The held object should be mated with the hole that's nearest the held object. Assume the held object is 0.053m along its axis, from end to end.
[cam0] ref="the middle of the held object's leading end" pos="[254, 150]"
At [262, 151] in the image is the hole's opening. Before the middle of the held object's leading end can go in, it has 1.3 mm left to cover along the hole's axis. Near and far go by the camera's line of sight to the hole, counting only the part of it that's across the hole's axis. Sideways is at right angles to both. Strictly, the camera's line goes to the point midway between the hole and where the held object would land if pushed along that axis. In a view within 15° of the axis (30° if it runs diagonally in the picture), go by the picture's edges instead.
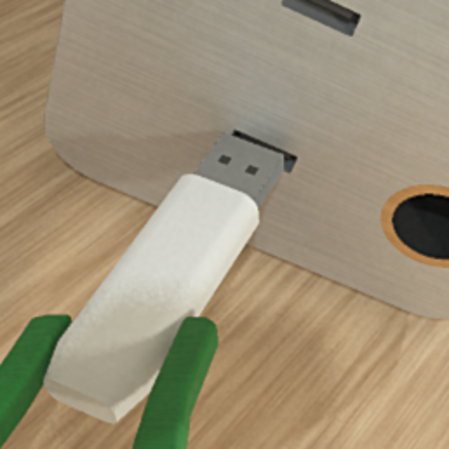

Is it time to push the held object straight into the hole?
No. Tilt the held object's back end 7 deg right and 10 deg closer to the camera, pivoting on its leading end. Twist it 15 deg clockwise, as seen from its back end. Move the held object 1.4 mm right and 0.7 mm farther from the camera. Then push it straight in.

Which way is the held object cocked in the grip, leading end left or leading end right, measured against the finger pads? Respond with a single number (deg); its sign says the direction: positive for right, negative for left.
+19

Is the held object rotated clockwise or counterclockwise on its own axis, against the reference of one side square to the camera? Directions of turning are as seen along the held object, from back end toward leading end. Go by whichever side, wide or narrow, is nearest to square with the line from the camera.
counterclockwise

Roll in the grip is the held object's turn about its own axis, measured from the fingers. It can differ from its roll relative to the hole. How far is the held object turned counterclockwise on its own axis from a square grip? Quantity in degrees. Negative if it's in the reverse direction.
-8

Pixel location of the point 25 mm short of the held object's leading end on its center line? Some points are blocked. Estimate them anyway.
[181, 255]

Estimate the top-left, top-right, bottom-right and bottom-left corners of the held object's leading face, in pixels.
[223, 131], [284, 154], [284, 170], [225, 147]

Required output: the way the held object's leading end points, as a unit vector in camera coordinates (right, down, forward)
[0.35, -0.68, 0.64]

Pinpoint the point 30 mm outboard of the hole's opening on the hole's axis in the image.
[202, 274]

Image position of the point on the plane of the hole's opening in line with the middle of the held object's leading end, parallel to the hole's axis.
[256, 146]
